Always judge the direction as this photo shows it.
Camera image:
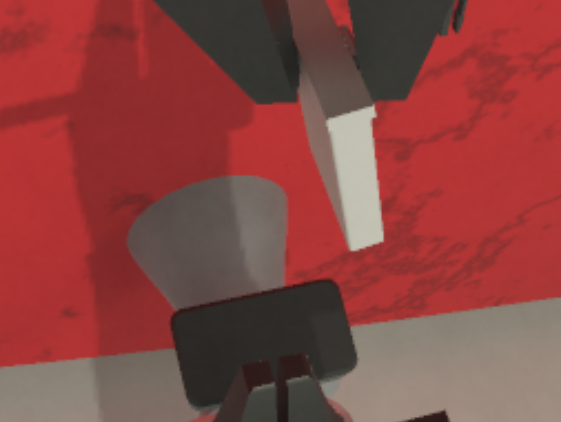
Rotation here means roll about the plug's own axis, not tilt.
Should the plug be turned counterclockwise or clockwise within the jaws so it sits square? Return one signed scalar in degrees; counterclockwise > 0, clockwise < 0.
-21
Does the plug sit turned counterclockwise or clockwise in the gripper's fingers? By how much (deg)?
counterclockwise, 21°
